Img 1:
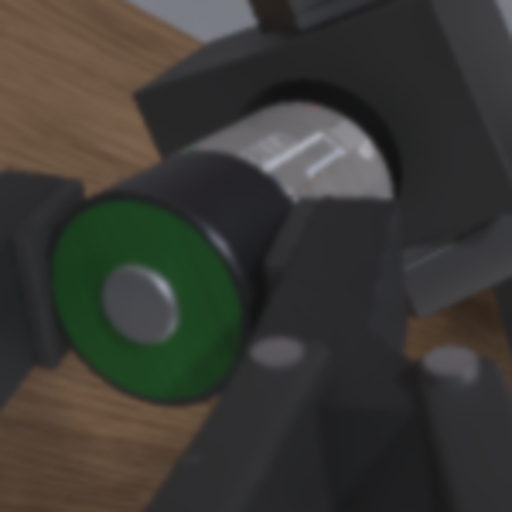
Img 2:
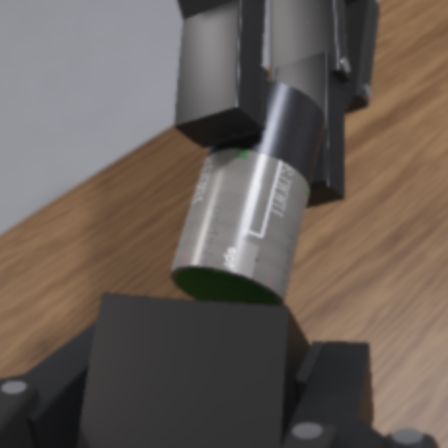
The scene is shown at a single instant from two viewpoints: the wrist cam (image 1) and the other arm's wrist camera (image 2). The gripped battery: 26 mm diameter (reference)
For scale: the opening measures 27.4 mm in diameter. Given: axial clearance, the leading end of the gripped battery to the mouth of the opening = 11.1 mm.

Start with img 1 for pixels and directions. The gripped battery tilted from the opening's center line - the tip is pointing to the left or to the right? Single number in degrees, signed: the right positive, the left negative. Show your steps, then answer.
Tip at x=306, y=189
50 mm back along its center line: x=142, y=302
If it were straight, that would be at x=177, y=343
The difference has a component of 32.3 px to the left
At about 8.5 px/mm, that's 32.3 / 8.5 = 3.8 mm
Its rear end leans asin(3.8 / 50) = 4° that way, so its tip points to the right
Answer: 4

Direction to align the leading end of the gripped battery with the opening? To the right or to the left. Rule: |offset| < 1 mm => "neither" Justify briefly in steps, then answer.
Tip at x=306, y=189, opening at x=314, y=164
Gap along the axis ≈ 11.1 mm
Pushed straight in, it lands at x=327, y=164
Its miss has a component of 12.9 px to the right
Scale that way ≈ 6.36 px/mm
Offset = 12.9 / 6.36 = 2.0 mm
Answer: left

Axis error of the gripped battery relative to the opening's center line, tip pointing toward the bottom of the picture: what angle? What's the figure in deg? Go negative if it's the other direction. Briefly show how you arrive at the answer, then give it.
Tip at x=306, y=189
50 mm back along its center line: x=142, y=302
If it were straight, that would be at x=177, y=343
The difference has a component of 34.5 px toward the top of the picture
At about 8.0 px/mm, that's 34.5 / 8.0 = 4.3 mm
Its rear end leans asin(4.3 / 50) = 5° that way, so its tip points toward the bottom of the picture
Answer: 5

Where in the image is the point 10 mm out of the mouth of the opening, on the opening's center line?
x=295, y=186

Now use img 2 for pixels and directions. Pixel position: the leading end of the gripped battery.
x=226, y=293

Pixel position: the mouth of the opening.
x=226, y=344

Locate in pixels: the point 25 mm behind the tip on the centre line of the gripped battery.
x=251, y=196

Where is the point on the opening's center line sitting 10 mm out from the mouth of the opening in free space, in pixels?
x=231, y=301

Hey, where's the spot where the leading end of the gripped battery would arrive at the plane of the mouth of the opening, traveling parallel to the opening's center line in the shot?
x=221, y=341

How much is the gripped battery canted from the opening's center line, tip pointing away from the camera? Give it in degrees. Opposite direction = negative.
0
